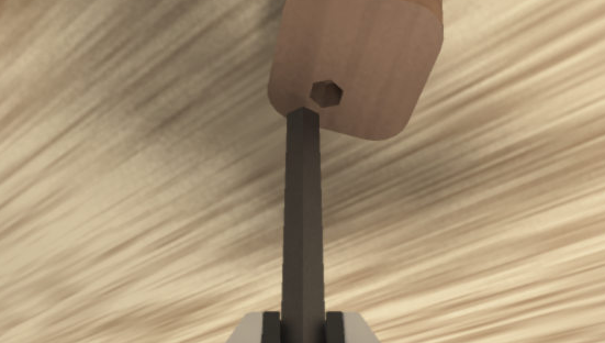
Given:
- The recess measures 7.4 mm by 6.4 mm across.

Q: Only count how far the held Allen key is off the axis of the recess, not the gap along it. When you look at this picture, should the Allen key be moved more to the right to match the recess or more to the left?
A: right
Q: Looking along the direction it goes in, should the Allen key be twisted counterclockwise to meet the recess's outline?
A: No.
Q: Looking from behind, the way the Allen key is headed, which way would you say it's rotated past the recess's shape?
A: Counterclockwise.
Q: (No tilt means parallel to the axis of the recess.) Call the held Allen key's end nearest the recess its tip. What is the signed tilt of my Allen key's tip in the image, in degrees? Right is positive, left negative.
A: -8°
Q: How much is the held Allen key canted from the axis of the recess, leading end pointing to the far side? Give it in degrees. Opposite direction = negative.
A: 1
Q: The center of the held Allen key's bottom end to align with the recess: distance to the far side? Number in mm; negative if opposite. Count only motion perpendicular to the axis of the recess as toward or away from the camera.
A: 0
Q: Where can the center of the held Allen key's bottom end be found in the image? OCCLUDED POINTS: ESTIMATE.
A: (303, 119)
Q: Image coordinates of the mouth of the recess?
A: (326, 94)
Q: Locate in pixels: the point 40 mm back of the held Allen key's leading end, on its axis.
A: (303, 290)
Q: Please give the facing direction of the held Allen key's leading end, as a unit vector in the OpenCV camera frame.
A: [0.00, -0.74, 0.67]
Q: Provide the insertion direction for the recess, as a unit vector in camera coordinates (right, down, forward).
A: [0.14, -0.74, 0.66]
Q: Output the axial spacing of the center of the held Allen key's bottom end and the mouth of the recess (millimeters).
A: 10 mm
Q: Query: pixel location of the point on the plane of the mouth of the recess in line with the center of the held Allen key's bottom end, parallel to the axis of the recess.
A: (309, 89)
